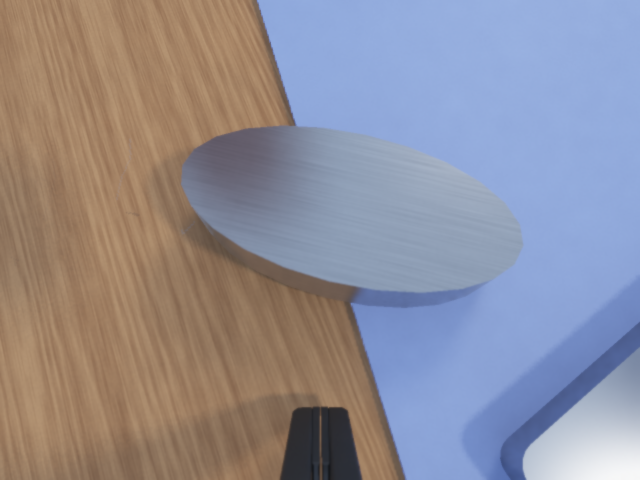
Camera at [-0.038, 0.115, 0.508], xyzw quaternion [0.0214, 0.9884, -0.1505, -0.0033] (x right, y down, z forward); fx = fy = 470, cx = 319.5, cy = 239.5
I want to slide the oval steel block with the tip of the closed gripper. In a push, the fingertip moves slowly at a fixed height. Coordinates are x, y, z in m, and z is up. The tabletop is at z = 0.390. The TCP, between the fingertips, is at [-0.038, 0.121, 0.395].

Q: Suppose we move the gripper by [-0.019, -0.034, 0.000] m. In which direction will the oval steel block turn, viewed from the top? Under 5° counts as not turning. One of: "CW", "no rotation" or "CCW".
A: CCW

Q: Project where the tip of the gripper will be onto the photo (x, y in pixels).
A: [389, 263]

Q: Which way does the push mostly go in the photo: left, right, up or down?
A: up

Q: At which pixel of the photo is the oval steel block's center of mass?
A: [345, 219]

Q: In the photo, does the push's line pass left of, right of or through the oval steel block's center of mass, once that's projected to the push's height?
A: Right of it
